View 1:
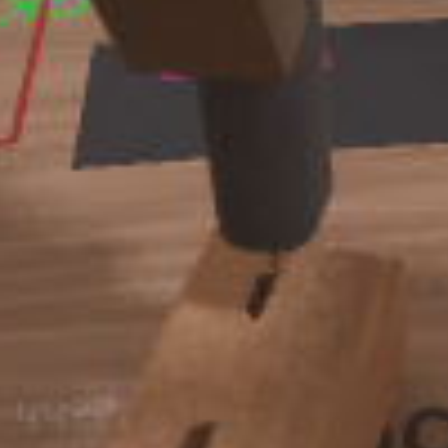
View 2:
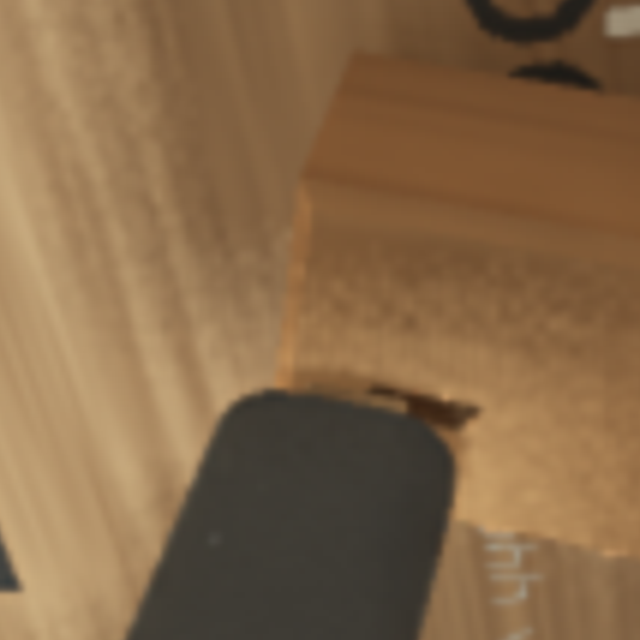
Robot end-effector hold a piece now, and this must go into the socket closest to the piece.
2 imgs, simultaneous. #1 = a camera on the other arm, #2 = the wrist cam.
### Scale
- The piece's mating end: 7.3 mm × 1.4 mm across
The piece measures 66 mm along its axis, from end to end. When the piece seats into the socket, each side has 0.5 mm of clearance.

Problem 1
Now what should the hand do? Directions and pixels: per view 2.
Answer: Move the piece 5 mm right and 1 mm to the far side. Then slide it straight in.
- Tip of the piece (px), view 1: [282, 256]
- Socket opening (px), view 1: [259, 293]
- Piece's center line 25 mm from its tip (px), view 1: [264, 100]
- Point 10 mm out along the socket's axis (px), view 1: [251, 237]
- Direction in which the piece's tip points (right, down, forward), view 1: [-0.01, 0.63, 0.78]
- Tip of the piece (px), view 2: [357, 398]
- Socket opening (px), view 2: [422, 410]
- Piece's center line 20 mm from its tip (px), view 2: [297, 578]
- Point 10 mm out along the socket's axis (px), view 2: [399, 493]
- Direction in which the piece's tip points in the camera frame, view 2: [0.26, -0.69, 0.68]
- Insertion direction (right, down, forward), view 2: [0.26, -0.69, 0.68]
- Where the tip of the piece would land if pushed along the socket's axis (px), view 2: [363, 378]
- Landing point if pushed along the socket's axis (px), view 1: [283, 270]
